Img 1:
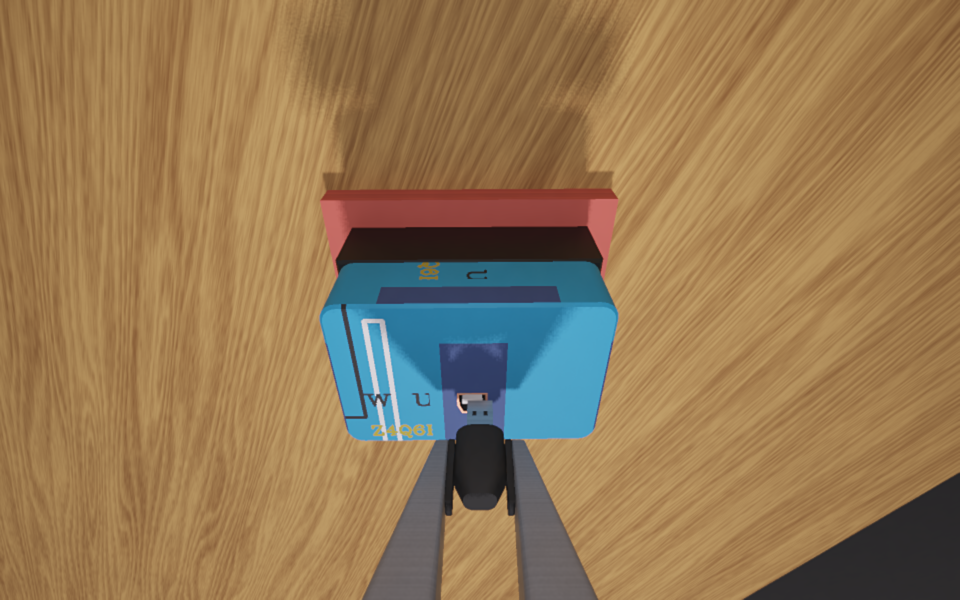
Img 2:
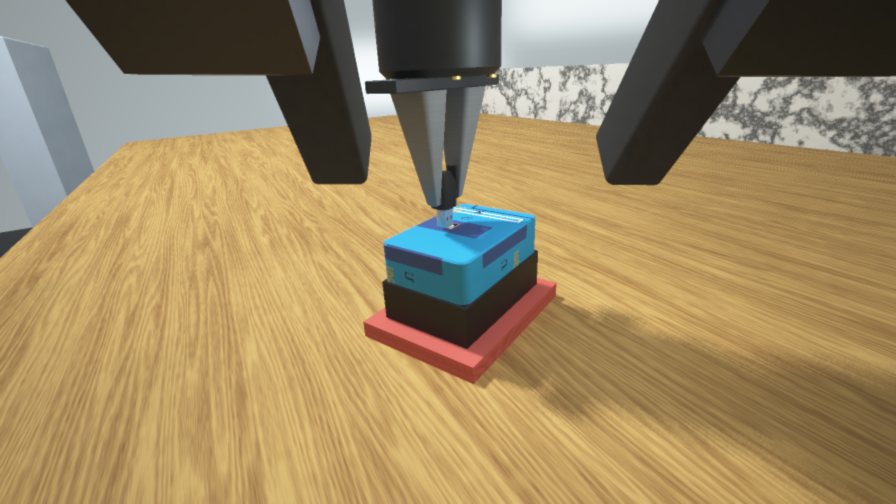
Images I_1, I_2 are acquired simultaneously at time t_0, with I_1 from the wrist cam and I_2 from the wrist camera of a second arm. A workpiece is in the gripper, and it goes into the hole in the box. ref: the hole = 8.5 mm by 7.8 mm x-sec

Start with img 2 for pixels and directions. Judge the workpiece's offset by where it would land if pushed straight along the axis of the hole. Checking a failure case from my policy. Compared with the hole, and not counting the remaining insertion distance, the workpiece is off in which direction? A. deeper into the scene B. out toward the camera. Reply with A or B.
B

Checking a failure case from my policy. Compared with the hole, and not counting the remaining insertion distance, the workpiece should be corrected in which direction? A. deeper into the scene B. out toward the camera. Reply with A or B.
A

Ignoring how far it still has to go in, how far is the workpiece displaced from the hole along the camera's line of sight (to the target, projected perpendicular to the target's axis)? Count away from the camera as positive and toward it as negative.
-1 mm

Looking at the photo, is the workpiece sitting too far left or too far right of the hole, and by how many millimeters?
Too far left, 3 mm
